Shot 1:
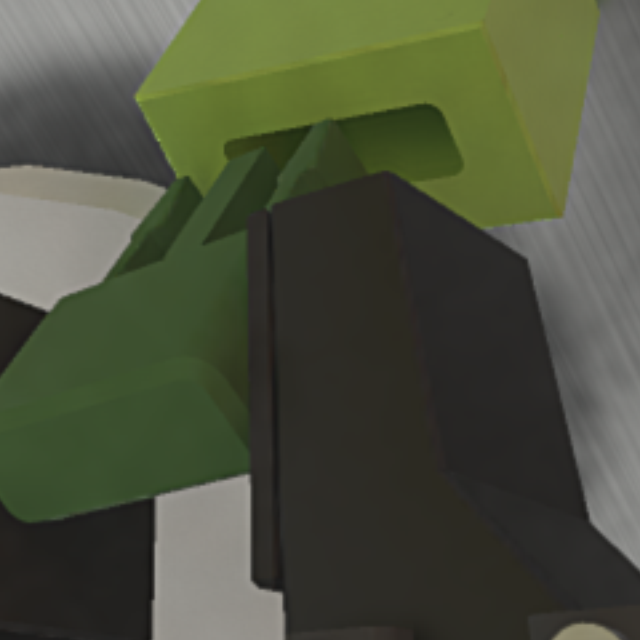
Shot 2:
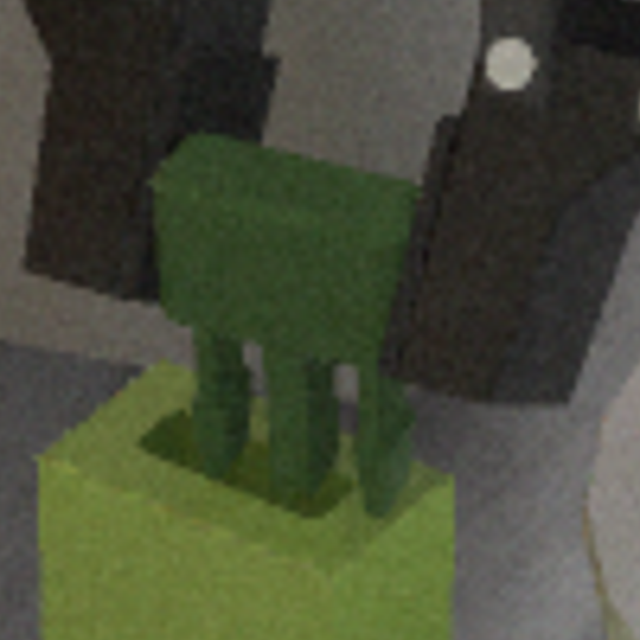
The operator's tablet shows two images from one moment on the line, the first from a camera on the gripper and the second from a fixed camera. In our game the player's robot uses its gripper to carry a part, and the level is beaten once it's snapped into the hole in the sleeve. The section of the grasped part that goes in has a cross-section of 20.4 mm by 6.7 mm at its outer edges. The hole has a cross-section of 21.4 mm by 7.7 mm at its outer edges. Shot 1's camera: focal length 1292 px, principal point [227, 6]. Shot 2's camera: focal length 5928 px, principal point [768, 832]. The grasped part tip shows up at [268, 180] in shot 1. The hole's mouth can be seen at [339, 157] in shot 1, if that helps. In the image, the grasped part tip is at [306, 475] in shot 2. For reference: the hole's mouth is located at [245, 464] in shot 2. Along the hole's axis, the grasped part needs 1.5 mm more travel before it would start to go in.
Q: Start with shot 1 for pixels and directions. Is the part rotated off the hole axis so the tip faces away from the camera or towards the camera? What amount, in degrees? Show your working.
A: If it were straight, the part would be seen about 42° from end-on
It's seen about 39° from end-on
Its tail end leans 42 - 39 = 3° towards the camera, so its tip points away from the camera
Final answer: away, 3°
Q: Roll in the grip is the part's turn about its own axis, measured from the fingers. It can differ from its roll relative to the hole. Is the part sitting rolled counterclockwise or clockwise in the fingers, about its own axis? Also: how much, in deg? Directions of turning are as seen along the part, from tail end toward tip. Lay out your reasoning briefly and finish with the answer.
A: Across its tip, its midline runs from [248, 150] to [288, 210]
Square in the fingers, that would run from [250, 149] to [286, 210]
So it's rolled about 3° counterclockwise
Final answer: counterclockwise, 3°
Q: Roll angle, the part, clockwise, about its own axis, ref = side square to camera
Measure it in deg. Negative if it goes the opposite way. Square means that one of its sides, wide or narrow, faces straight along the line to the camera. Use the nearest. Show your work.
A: Across its tip, its midline runs from [248, 150] to [288, 210]
Square to the camera, that would run from [236, 160] to [300, 200]
So it's rolled about 31° clockwise
Final answer: 31
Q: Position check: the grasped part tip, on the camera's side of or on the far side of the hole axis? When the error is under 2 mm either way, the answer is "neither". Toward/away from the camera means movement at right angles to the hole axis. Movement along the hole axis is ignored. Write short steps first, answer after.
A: Shot 1: tip at [268, 180], hole at [339, 157]
Shot 2: tip at [306, 475], hole at [245, 464]
Let g be the gap along the axis, d the offset away from shot 1's camera, and s the offset to the right in shot 1
s ≈ -4.8 mm
In shot 1 it looks 4.4 mm out along the axis: 0.64 g + 0.76 d + 0.03 s = 4.4
In shot 2 it looks 5.6 mm across the axis (right is positive): 0.98 d - 0.21 s = 5.6
Solving: g = 1.5 mm, d = 4.7 mm
Final answer: far side
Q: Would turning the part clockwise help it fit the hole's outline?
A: Yes.
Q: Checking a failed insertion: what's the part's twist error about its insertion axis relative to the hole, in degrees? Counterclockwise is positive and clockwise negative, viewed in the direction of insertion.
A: 11°
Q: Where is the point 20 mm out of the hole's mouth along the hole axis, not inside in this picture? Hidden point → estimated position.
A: [272, 315]
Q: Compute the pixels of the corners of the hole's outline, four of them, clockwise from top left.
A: [218, 142], [437, 100], [468, 173], [251, 208]
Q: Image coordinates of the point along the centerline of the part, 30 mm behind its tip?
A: [127, 412]
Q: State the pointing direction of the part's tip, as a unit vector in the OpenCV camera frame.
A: [0.36, -0.43, 0.83]
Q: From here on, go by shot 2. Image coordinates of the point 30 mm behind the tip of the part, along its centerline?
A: [291, 218]
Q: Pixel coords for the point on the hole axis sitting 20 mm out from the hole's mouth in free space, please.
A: [244, 287]
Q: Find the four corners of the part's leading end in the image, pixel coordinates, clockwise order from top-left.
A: [231, 431], [411, 476], [382, 519], [201, 474]
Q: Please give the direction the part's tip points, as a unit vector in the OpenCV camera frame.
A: [-0.01, 0.73, 0.69]
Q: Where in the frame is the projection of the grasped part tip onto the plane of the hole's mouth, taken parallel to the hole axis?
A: [306, 487]
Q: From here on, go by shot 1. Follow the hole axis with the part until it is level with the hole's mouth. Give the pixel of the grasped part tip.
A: [273, 170]
